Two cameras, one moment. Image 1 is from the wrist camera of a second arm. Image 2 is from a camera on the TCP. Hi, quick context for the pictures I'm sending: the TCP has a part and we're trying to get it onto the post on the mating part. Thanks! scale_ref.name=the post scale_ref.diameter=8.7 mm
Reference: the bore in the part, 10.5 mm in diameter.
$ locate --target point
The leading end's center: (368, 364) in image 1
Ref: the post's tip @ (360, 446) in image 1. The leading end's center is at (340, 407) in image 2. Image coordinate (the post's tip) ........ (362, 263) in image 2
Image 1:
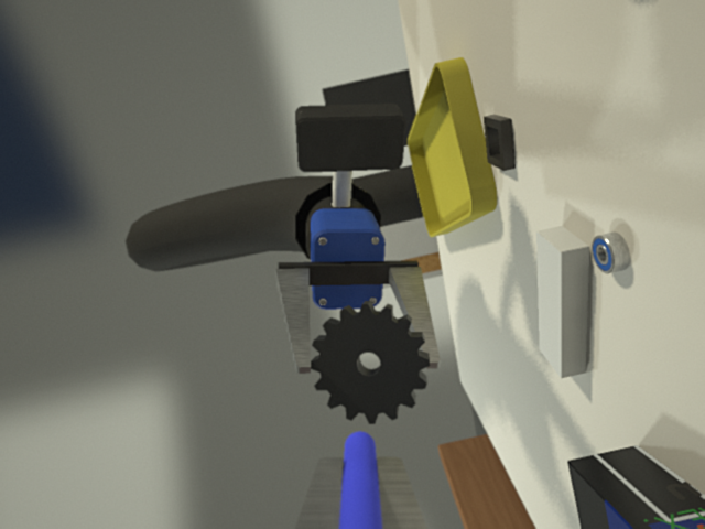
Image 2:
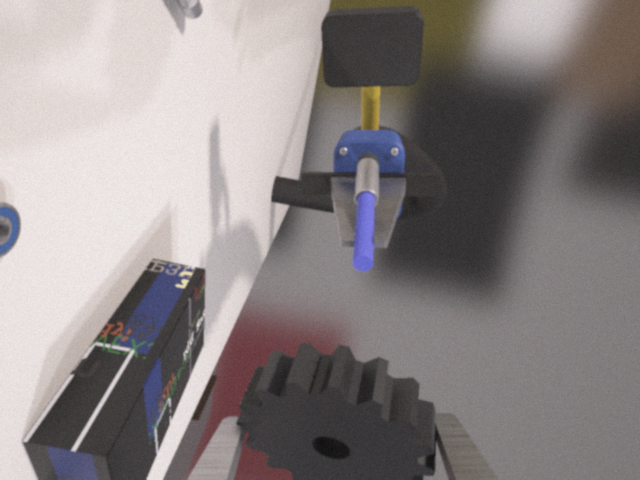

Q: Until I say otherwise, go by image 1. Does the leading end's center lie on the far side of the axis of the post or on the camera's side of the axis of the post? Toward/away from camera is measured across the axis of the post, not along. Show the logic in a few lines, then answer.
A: Image 1: leading end at (368, 364), post at (360, 446)
Image 2: leading end at (340, 407), post at (362, 263)
Let g be the gap along the axis, d the offset away from image 1's camera, and s the offset to the right in image 1
s ≈ 4.2 mm
In image 1 it looks 33.7 mm out along the axis: 0.4 g - 0.92 d + 0.03 s = 33.7
In image 2 it looks 41.4 mm out along the axis: 0.62 g + 0.78 d - 0.01 s = 41.4
Solving: g = 72.9 mm, d = -4.8 mm
So: camera's side
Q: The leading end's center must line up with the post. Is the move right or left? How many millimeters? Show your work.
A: Leading end at (368, 364), post at (360, 446)
Gap along the axis ≈ 72.8 mm
Pushed straight on, it lands at (374, 428)
Its miss has a component of 14.8 px right
Scale that way ≈ 3.51 px/mm
Offset = 14.8 / 3.51 = 4.2 mm
So: 4.2 mm left
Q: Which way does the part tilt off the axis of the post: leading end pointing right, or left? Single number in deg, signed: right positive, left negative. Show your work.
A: Leading end at (368, 364)
10 mm back along its center line: (370, 359)
If it were straight, that would be at (368, 358)
The difference has a component of 2.8 px right
At about 2.16 px/mm, that's 2.8 / 2.16 = 1.3 mm
Its rear end leans asin(1.3 / 10) = 7° that way, so its leading end points left
So: -7
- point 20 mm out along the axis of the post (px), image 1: (359, 420)
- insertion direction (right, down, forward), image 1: [-0.01, 0.04, -1.00]
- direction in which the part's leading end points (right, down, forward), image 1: [-0.14, 0.04, -0.99]
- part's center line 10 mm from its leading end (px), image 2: (332, 440)
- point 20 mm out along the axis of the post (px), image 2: (361, 295)
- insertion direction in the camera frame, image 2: [0.11, -0.58, 0.81]
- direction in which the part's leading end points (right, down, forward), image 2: [0.24, -0.57, 0.78]
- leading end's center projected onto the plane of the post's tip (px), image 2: (353, 253)
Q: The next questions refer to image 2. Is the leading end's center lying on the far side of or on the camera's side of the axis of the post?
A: camera's side
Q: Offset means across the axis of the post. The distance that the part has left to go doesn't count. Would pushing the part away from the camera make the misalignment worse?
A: No
